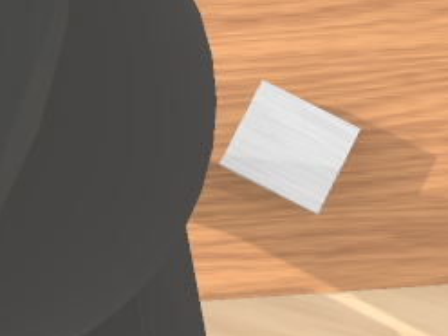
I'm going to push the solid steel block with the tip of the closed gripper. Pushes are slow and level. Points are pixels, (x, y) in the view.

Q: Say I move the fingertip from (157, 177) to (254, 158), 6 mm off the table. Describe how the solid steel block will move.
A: It slides along with almost no turn.

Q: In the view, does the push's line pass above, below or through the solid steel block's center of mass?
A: Through it

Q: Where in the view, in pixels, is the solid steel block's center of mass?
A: (291, 149)

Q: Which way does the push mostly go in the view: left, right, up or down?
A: right
